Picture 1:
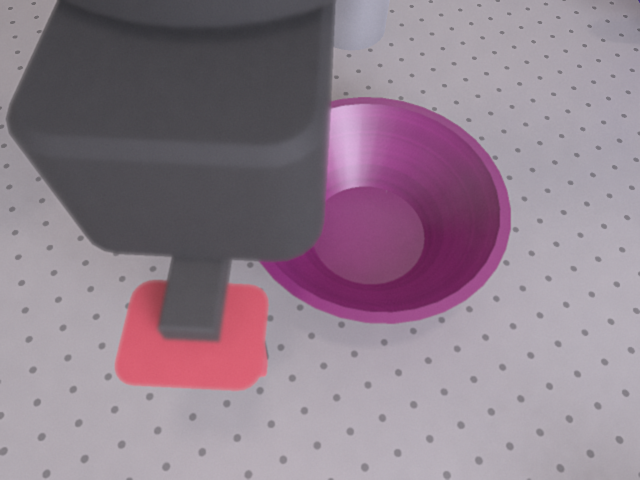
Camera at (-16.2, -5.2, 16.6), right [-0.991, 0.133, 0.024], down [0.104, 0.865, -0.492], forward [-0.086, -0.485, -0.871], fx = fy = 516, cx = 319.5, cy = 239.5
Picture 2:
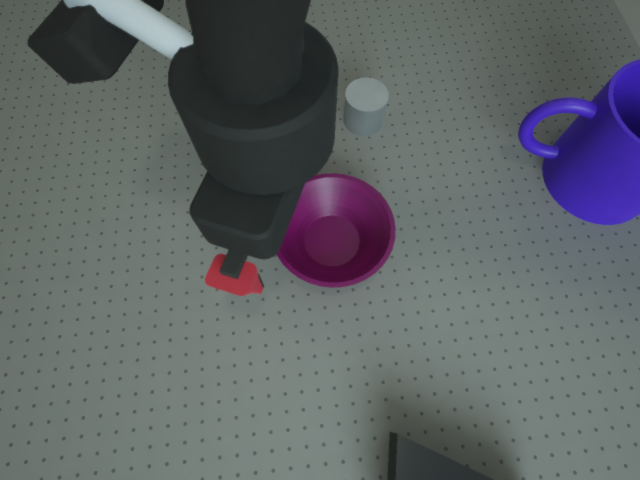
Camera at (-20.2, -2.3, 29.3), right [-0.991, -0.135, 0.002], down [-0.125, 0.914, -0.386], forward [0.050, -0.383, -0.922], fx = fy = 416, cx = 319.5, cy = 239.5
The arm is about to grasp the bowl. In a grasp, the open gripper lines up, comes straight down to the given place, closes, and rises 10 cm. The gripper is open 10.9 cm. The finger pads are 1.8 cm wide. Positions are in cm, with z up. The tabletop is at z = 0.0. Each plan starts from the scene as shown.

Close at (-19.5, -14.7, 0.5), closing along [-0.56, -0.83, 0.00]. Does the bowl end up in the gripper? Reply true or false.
true

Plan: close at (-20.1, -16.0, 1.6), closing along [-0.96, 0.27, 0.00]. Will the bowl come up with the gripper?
Yes

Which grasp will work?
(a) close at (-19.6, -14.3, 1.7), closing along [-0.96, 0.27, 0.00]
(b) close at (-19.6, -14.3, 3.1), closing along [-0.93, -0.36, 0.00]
(a)
